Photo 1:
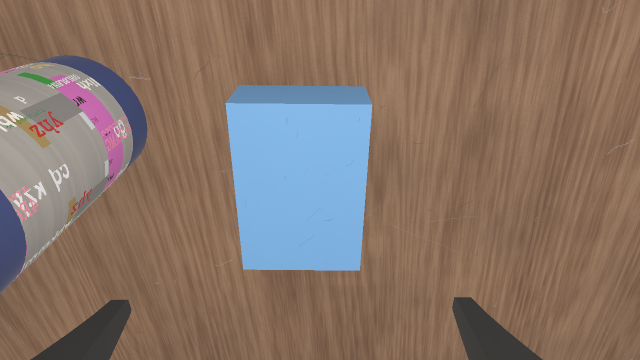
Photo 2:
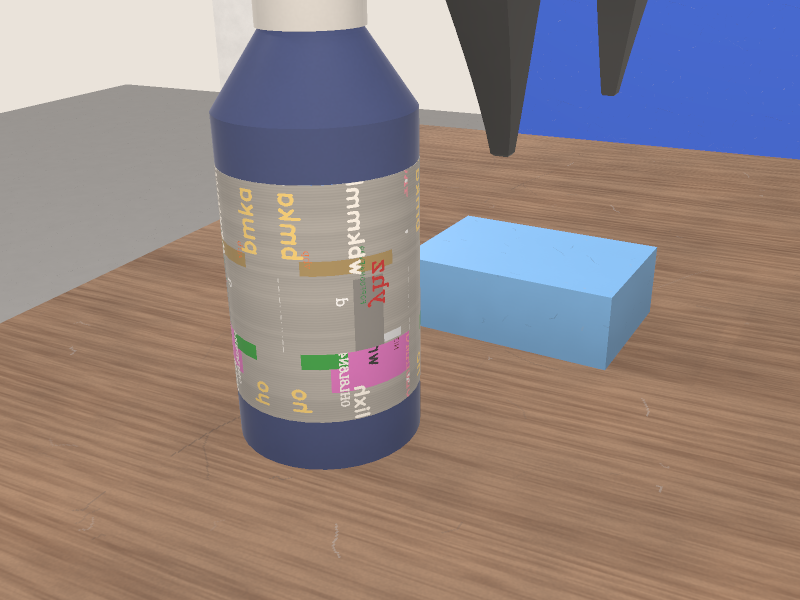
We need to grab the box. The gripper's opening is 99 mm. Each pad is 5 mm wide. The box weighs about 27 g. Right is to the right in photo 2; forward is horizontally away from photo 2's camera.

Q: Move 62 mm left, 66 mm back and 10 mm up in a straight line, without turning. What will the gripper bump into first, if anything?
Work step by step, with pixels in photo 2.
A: Path of the gripper's tip: [563, 120] to [371, 138]
Height above the table: 75 mm to 85 mm
After 25 mm, a finger hits the bottle at [416, 108].
Answer: The bottle
